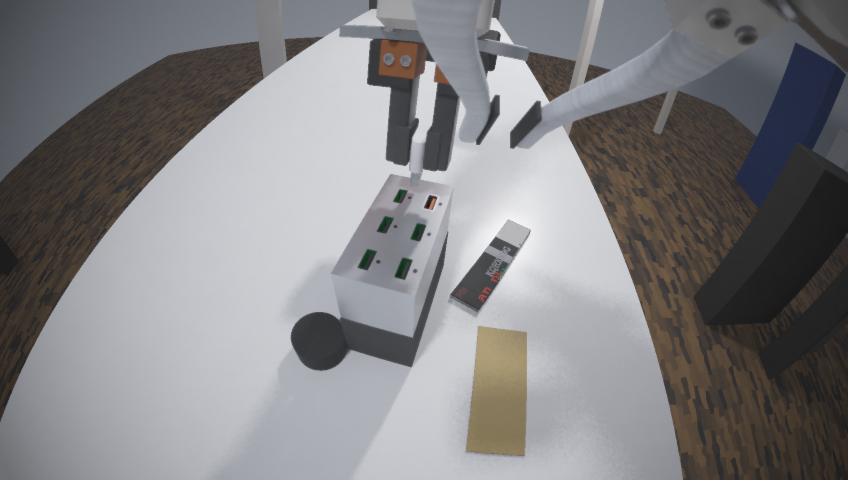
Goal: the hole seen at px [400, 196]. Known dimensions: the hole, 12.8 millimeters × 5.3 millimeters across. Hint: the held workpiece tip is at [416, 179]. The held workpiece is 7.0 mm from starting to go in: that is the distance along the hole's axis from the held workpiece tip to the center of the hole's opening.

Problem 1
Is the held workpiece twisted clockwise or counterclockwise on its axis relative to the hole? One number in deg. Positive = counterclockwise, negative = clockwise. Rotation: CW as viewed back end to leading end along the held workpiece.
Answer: 1

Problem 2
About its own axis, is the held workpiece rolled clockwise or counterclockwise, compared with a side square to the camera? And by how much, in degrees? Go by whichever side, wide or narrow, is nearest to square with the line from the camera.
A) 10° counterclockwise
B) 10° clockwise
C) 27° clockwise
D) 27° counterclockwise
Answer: B

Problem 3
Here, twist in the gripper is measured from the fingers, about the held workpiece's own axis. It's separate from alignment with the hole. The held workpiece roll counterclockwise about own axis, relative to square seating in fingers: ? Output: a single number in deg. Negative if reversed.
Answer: -1

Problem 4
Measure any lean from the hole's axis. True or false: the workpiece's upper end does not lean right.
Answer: false

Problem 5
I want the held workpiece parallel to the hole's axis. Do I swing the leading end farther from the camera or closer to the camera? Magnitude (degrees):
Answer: Closer, 9°

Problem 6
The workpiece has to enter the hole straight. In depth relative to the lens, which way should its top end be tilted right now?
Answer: Away from the lens

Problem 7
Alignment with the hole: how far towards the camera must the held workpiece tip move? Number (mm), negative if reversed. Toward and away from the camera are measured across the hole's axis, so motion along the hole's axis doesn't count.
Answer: 7

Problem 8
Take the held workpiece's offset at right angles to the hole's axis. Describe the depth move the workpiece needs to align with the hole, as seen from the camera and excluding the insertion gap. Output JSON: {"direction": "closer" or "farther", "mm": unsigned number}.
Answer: {"direction": "closer", "mm": 7}

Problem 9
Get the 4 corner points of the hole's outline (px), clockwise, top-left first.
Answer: [399, 188], [408, 190], [401, 203], [392, 201]

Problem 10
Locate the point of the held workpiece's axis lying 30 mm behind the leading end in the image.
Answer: [421, 137]

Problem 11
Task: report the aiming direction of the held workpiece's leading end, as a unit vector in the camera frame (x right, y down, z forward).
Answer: [-0.12, 0.59, 0.80]

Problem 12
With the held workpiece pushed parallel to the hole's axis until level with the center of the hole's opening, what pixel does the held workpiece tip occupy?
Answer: [415, 189]

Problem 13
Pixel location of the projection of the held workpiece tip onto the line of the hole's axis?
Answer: [400, 186]
